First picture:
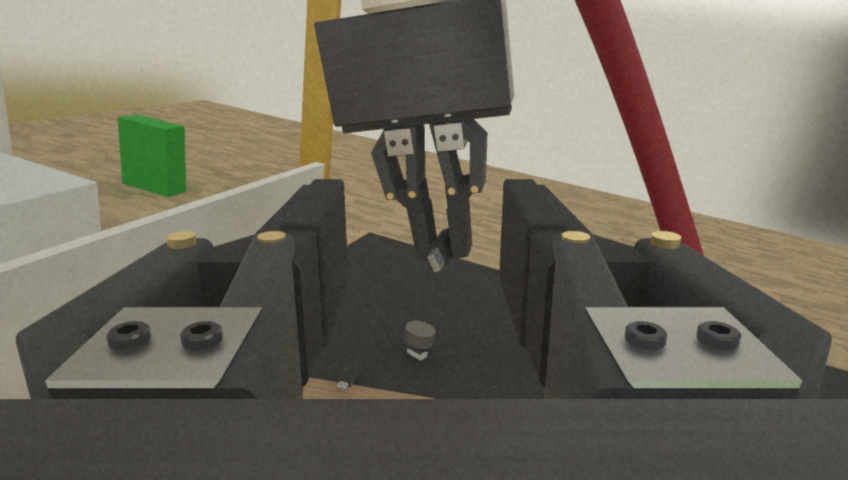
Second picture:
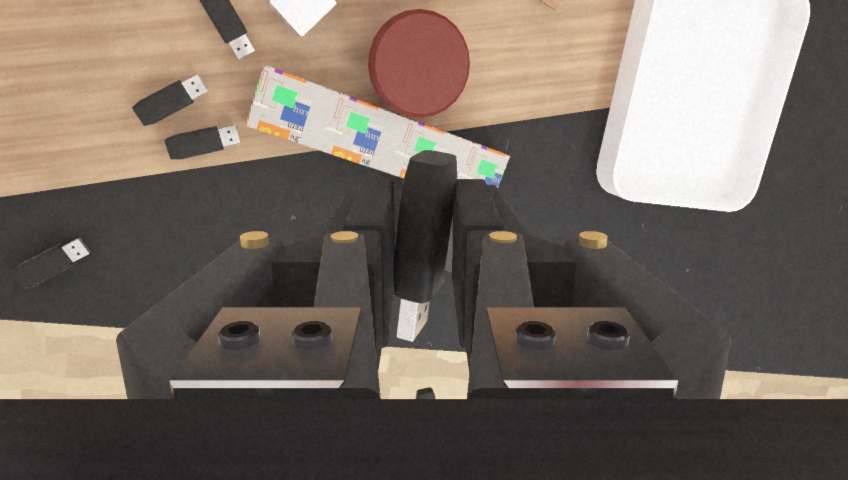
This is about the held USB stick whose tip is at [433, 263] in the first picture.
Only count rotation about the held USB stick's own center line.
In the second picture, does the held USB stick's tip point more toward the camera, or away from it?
away
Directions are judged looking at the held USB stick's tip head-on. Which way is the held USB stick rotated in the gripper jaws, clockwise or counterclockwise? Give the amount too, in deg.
18.2° counterclockwise
